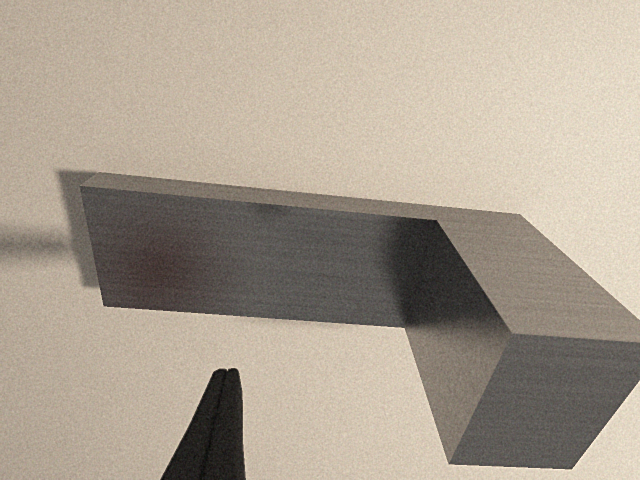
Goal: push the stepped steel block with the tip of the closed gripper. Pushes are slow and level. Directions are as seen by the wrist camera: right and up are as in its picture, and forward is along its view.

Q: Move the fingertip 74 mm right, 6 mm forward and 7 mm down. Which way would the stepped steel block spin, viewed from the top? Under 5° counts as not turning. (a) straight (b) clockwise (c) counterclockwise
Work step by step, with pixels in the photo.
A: The push goes from (229, 378) to (539, 396).
In the photo, it goes mostly right.
The center of mass is at (397, 293). Projected to the push's height, it's at (429, 390).
The push's line passes through the center of mass.
Pushing right, through the center of mass, slides it with almost no turn.
Answer: a
